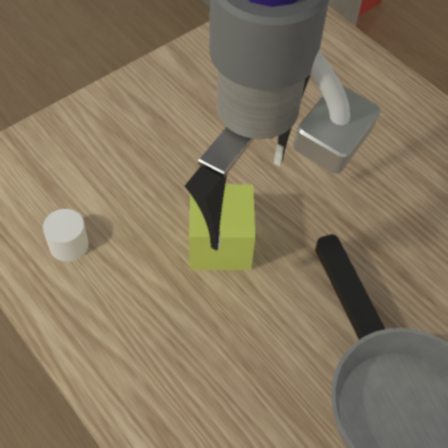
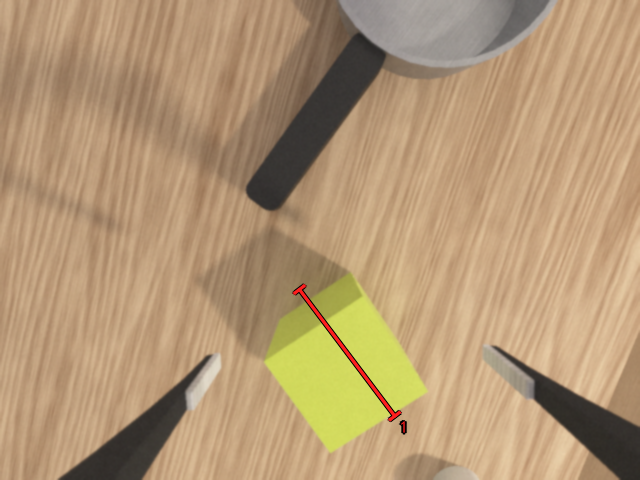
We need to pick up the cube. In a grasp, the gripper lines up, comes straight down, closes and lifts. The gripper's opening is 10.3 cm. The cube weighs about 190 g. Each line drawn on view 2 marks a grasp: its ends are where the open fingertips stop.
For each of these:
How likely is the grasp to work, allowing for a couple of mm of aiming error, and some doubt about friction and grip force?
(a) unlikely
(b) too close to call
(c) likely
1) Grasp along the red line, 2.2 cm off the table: c
